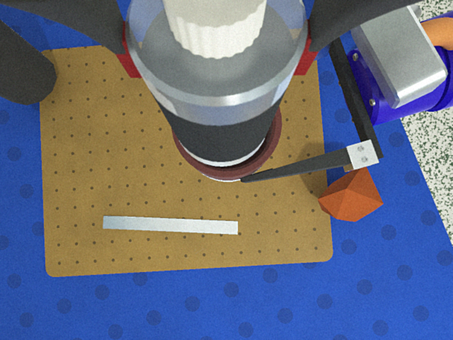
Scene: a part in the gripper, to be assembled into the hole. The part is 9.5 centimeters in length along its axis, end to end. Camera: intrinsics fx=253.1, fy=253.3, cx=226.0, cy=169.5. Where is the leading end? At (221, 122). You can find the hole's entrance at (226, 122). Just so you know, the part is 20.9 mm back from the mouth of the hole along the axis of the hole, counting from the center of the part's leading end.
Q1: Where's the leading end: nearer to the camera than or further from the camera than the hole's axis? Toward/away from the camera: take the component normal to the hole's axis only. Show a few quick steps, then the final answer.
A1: Leading end at (221, 122), hole at (226, 122)
Gap along the axis ≈ 20.9 mm
Pushed straight in, it lands at (222, 131)
Its miss has a component of 8.6 px nearer to the camera
Scale that way ≈ 1.37 px/mm
Offset = 8.6 / 1.37 = 6.3 mm
Answer: Nearer
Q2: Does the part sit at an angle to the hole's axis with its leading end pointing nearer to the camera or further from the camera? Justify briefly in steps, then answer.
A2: Leading end at (221, 122)
50 mm back along its center line: (219, 78)
If it were straight, that would be at (216, 88)
The difference has a component of 10.1 px further from the camera
At about 2.19 px/mm, that's 10.1 / 2.19 = 4.6 mm
Its back end leans asin(4.6 / 50) = 5° that way, so its leading end points nearer to the camera
Answer: Nearer
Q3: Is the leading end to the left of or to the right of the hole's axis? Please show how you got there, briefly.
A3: Leading end at (221, 122), hole at (226, 122)
Gap along the axis ≈ 20.9 mm
Pushed straight in, it lands at (222, 131)
Its miss has a component of 4.4 px to the left
Scale that way ≈ 1.4 px/mm
Offset = 4.4 / 1.4 = 3.1 mm
Answer: Left
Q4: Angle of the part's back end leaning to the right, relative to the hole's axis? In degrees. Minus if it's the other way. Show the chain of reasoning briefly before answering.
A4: Leading end at (221, 122)
50 mm back along its center line: (219, 78)
If it were straight, that would be at (216, 88)
The difference has a component of 4.0 px to the right
At about 2.29 px/mm, that's 4.0 / 2.29 = 1.7 mm
Its back end leans asin(1.7 / 50) = 2° that way, so its leading end points to the left
Answer: +2
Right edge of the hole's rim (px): (272, 116)
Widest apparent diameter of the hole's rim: 93 px
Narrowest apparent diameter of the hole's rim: 90 px
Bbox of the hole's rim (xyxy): [180, 77, 273, 168]
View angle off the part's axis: 23°
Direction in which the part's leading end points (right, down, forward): [0.00, 0.21, 0.98]
